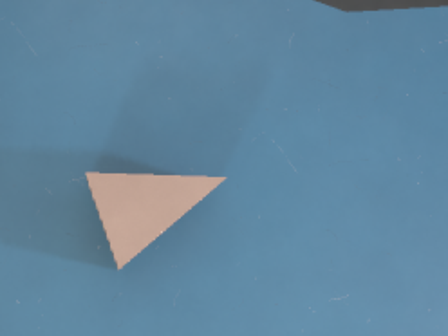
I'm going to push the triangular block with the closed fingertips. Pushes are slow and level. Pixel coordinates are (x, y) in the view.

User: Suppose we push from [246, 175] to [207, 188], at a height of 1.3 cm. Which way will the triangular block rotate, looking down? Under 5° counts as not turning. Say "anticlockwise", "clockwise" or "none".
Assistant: none
